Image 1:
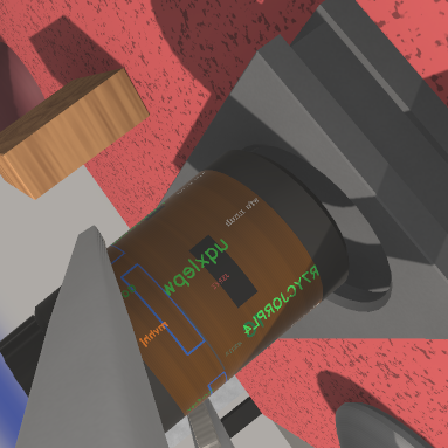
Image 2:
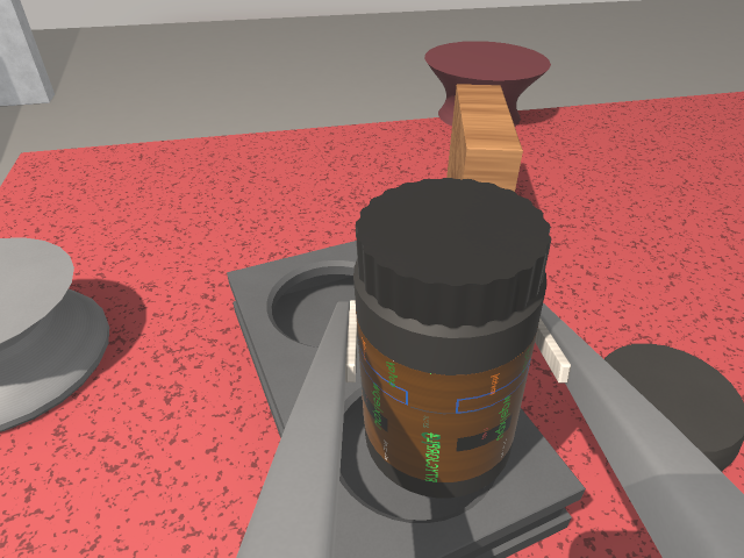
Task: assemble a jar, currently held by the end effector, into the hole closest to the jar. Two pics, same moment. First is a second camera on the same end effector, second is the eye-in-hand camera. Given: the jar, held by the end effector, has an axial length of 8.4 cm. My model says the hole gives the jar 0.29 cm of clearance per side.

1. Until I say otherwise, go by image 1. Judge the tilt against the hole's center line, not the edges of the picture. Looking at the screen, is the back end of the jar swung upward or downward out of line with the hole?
downward

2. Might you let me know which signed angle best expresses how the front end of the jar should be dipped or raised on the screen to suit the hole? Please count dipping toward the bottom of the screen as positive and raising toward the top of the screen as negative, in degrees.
+2°

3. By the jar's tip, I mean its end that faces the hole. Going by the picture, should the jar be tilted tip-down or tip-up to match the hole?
tip-down

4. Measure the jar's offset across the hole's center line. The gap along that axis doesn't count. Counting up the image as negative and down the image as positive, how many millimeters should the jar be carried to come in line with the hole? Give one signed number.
+6.8 mm

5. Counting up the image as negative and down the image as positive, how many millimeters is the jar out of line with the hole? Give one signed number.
-6.8 mm

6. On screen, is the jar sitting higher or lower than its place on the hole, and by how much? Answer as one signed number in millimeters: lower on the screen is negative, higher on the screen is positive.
+6.8 mm

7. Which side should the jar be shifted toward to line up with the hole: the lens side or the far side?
the far side

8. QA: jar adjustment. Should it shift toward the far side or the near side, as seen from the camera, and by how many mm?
Far side, 3.5 mm

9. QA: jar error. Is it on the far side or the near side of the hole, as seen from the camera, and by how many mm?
Near side, 3.5 mm
